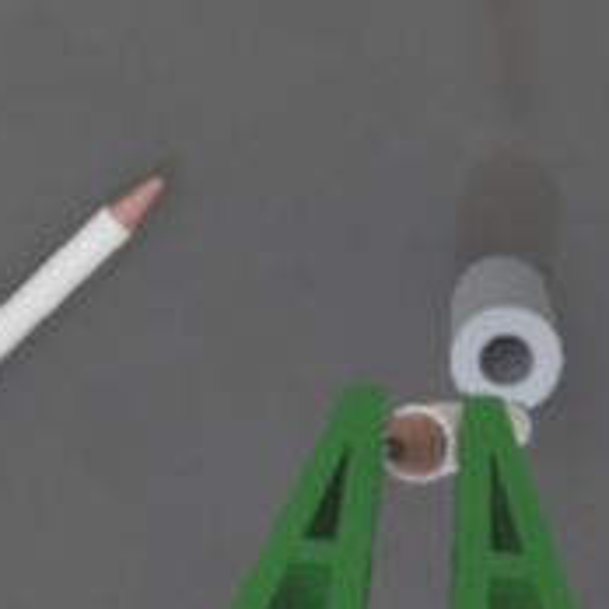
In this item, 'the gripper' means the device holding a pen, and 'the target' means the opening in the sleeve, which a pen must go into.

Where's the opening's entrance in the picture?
(506, 360)
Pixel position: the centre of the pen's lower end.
(512, 424)
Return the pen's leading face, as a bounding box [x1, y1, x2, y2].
[495, 406, 530, 442]
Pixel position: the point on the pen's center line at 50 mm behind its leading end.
(475, 432)
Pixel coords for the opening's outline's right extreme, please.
(534, 357)
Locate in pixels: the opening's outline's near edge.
(503, 333)
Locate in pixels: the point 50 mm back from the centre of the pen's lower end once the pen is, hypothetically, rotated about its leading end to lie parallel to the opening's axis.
(523, 546)
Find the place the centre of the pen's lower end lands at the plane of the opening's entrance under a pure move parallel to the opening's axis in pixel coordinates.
(506, 360)
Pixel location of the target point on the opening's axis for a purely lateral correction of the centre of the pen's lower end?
(512, 424)
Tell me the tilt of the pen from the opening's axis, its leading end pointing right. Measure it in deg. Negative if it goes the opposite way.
6.1
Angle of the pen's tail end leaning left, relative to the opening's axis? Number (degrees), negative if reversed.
6.1
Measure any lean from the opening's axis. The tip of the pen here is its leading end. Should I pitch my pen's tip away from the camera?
No.
